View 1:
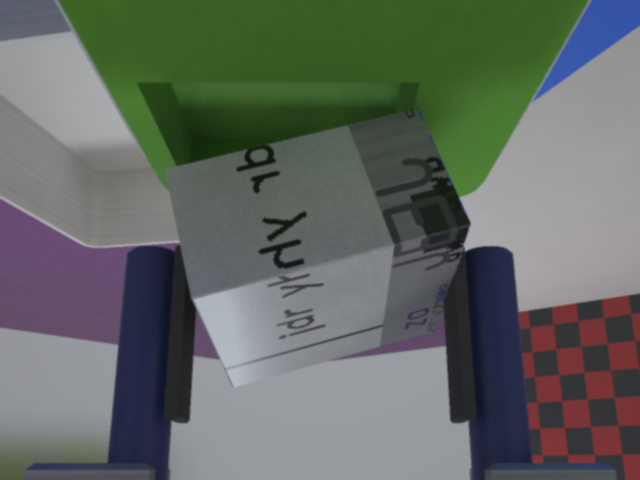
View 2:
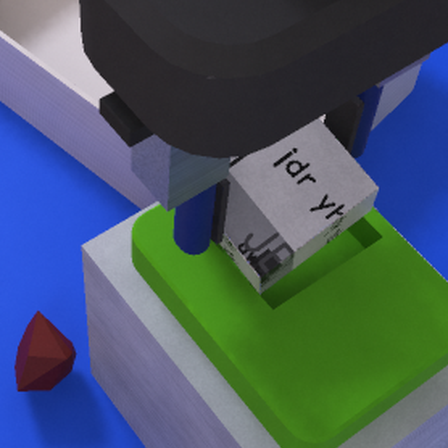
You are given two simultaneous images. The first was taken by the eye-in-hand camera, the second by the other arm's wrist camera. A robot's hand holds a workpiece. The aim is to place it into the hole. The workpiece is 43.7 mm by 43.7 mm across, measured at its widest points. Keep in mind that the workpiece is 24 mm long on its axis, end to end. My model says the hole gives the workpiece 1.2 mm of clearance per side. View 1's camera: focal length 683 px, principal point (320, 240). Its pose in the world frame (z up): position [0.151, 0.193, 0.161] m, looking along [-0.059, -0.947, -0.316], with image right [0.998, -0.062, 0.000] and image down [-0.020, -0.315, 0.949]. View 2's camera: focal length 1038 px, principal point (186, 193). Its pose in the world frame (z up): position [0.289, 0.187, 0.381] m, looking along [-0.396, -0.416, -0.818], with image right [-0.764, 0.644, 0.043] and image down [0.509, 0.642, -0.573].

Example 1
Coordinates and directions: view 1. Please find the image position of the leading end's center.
(300, 206)
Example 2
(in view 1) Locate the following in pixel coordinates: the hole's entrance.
(285, 145)
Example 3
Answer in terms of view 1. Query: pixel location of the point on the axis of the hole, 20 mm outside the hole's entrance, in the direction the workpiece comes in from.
(283, 243)
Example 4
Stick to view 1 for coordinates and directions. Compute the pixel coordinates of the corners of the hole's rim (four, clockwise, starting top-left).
(136, 82), (420, 82), (391, 191), (188, 191)
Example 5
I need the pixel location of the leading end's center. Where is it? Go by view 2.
(272, 199)
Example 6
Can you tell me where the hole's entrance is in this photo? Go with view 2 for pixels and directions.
(282, 222)
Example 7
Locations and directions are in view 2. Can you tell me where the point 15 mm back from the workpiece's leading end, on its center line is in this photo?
(272, 184)
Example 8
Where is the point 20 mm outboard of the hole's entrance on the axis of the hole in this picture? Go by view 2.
(290, 186)
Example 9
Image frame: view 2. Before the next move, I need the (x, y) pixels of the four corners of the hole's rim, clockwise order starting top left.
(183, 207), (291, 143), (383, 237), (272, 310)
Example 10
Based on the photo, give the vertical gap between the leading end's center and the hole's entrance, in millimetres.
11.1
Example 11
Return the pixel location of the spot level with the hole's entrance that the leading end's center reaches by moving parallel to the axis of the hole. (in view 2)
(268, 218)
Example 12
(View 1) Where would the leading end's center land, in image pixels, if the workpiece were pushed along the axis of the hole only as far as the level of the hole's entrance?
(301, 154)
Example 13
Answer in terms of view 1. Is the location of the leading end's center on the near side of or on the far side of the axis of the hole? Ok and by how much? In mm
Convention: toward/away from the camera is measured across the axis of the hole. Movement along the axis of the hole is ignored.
3.7 mm to the far side
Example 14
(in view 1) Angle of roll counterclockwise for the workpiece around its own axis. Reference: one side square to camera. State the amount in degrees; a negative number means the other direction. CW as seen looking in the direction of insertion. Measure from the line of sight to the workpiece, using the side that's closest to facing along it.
-6
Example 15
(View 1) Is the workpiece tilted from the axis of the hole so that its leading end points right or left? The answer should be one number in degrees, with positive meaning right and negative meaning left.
-15
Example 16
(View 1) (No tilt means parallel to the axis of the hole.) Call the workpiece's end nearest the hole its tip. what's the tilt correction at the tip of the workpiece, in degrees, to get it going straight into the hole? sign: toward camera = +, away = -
+12°
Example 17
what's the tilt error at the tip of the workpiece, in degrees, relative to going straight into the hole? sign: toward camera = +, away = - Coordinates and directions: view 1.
-12°
